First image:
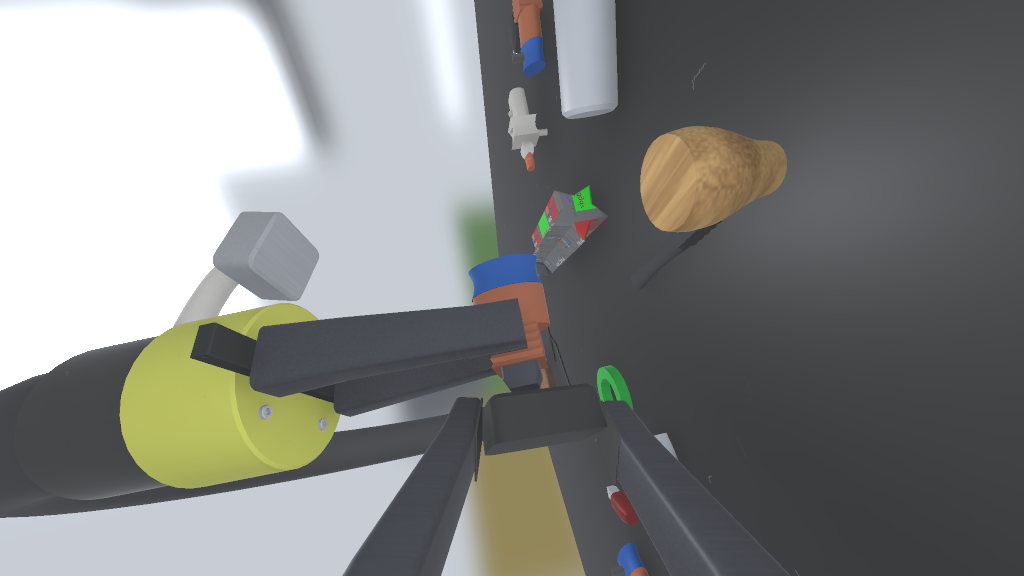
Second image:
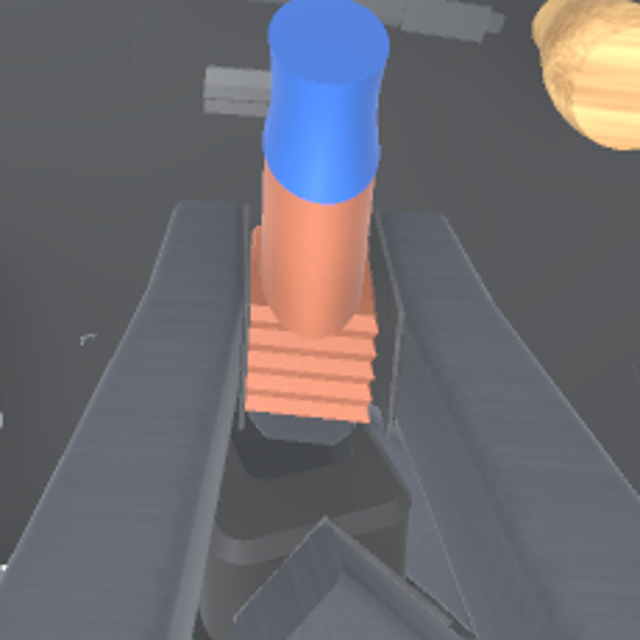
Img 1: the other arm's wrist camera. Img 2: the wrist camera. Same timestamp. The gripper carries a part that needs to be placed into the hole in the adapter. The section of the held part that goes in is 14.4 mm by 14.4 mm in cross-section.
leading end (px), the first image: [525, 388]
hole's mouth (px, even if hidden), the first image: [528, 398]
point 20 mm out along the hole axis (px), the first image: [518, 349]
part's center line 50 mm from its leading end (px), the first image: [504, 278]
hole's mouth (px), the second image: [285, 428]
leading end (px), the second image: [300, 413]
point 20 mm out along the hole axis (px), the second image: [287, 308]
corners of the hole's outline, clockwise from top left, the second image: [215, 402], [314, 379], [360, 457], [251, 484]
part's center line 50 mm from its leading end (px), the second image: [324, 85]
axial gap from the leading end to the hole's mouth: 3.1 mm
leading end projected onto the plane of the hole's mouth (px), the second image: [300, 431]
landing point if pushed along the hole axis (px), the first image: [526, 396]
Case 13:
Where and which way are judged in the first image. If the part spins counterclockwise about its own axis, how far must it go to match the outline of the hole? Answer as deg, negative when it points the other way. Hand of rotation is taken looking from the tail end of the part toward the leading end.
22.8
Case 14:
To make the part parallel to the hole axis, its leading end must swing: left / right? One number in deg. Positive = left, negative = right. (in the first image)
-0.6
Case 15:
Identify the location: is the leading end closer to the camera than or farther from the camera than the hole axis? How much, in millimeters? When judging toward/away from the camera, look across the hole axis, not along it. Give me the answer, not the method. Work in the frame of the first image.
closer, 2.1 mm
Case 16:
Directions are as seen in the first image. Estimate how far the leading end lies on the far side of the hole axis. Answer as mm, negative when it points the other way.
-2.1
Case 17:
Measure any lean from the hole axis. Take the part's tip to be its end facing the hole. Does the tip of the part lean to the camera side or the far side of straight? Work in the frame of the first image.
It leans to the far side, by 2.3°.
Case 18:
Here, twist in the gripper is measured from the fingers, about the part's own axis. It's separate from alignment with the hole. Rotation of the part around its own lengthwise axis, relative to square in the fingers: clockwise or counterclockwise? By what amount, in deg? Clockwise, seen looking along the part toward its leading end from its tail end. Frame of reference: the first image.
clockwise, 3.8 deg
